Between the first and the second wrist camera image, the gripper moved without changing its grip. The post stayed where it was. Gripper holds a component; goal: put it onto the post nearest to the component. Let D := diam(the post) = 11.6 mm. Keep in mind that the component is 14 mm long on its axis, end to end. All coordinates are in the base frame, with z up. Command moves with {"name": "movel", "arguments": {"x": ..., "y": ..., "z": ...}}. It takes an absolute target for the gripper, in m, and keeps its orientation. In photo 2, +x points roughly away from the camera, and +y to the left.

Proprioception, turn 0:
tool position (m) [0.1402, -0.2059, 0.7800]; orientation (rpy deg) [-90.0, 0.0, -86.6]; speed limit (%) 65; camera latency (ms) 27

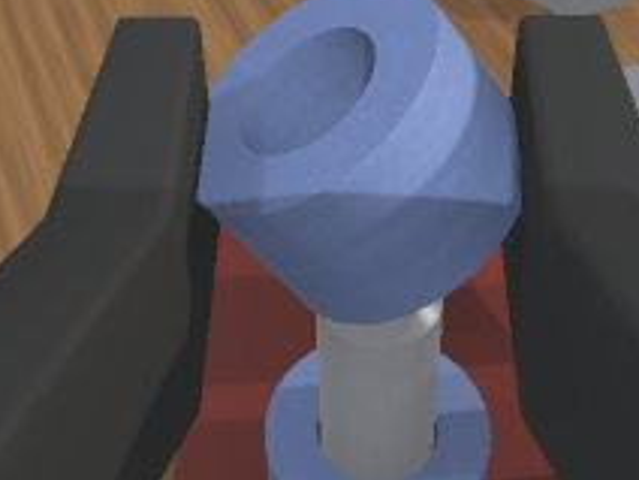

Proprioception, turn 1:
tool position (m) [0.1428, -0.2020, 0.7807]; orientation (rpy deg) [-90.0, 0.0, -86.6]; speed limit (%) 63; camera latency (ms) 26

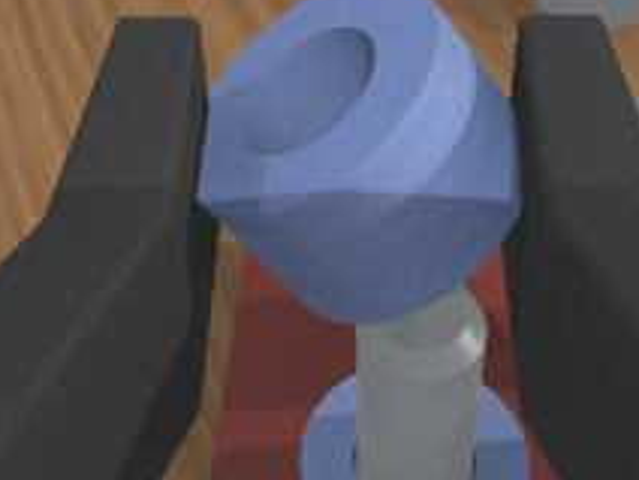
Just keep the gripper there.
{"name": "movel", "arguments": {"x": 0.1428, "y": -0.2020, "z": 0.7807}}
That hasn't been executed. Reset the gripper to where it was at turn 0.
{"name": "movel", "arguments": {"x": 0.1402, "y": -0.2059, "z": 0.7800}}
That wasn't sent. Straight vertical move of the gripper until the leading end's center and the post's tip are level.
{"name": "movel", "arguments": {"x": 0.1428, "y": -0.2020, "z": 0.7662}}
